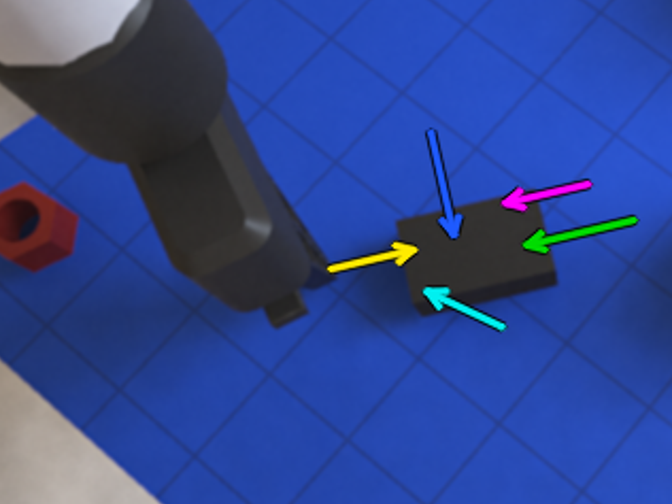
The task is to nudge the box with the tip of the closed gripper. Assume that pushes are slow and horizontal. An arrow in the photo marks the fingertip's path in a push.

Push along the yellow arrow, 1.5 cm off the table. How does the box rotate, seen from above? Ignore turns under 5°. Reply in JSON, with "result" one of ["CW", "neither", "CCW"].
{"result": "neither"}
